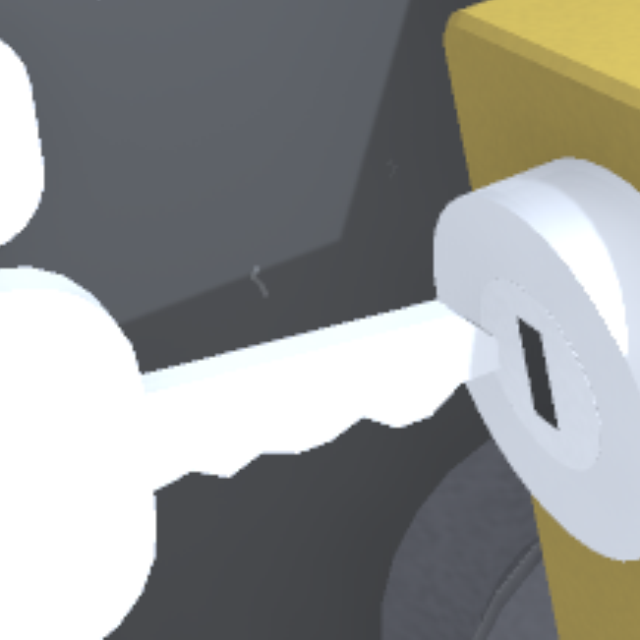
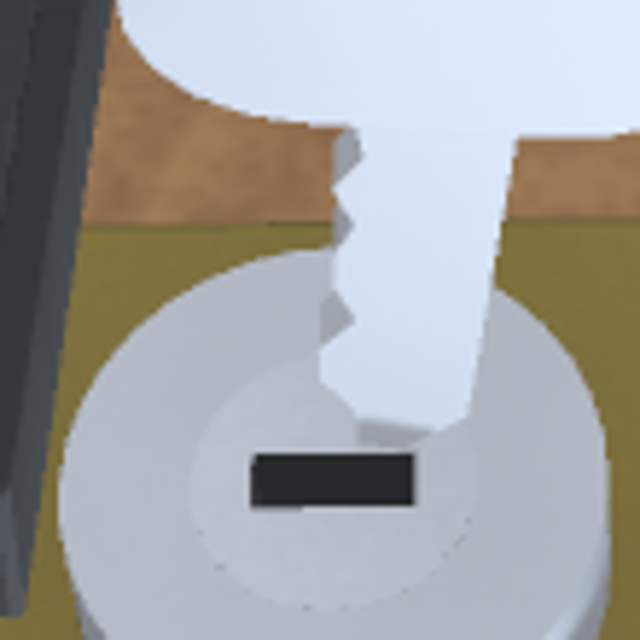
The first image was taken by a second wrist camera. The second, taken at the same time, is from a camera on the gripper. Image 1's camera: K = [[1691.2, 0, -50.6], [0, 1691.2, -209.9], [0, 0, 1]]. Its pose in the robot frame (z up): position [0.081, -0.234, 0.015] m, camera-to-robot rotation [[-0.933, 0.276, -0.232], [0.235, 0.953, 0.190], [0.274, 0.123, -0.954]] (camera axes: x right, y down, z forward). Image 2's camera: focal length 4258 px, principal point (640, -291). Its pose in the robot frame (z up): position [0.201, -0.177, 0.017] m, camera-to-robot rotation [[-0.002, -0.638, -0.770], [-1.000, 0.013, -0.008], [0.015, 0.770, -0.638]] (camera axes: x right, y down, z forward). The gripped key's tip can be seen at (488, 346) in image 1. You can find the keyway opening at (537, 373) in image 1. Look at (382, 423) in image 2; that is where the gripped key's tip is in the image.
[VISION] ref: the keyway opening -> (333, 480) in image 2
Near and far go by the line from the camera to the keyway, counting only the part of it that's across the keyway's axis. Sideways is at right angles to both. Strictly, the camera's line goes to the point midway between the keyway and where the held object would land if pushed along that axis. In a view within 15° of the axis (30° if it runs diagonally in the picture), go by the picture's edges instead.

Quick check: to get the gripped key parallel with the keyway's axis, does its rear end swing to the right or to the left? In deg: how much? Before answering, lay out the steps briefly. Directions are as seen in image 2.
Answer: Tip at (382, 423)
30 mm back along its center line: (438, 41)
If it were straight, that would be at (346, 47)
The difference has a component of 92.9 px to the right
At about 24.63 px/mm, that's 92.9 / 24.63 = 3.8 mm
Its rear end leans asin(3.8 / 30) = 7° that way, so its tip points to the left
Final answer: 7° left

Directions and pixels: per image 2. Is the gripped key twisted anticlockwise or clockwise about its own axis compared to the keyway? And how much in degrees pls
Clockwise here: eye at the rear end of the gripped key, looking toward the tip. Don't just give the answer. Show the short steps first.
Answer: Across its tip, its midline runs from (358, 422) to (406, 424)
Matched to the keyway, that would run from (358, 422) to (406, 424)
So it's rolled about 0°
Final answer: 0°

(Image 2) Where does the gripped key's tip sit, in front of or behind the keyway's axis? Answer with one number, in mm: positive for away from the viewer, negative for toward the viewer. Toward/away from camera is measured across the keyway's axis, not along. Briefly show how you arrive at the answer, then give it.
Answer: Image 2: tip at (382, 423), keyway at (333, 480)
Image 1: tip at (488, 346), keyway at (537, 373)
Let g be the gap along the axis, d the offset away from image 2's camera, and s the offset to the right in image 2
s ≈ 2.5 mm
In image 2 it looks 2.3 mm out along the axis: 0.49 g + 0.87 d - 0.01 s = 2.3
In image 1 it looks 2.2 mm out along the axis: 0.91 g + 0.36 d - 0.2 s = 2.2
Solving: g = 2.5 mm, d = 1.3 mm
Final answer: 1.3
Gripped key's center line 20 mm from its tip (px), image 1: (224, 415)
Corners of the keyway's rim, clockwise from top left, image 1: (516, 315), (540, 332), (559, 431), (535, 412)
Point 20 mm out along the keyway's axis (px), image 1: (282, 479)
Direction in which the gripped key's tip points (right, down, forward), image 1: [0.96, -0.15, 0.24]
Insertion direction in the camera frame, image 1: [0.93, -0.28, 0.23]
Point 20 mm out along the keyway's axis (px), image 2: (306, 246)
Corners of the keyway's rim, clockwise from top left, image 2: (252, 454), (417, 452), (416, 506), (249, 508)
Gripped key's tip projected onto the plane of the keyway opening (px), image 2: (384, 450)
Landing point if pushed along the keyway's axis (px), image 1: (519, 333)

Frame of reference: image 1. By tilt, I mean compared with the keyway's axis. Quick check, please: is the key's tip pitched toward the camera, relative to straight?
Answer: No

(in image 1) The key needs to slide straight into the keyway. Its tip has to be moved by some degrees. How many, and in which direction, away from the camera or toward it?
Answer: 4 degrees, toward the camera.
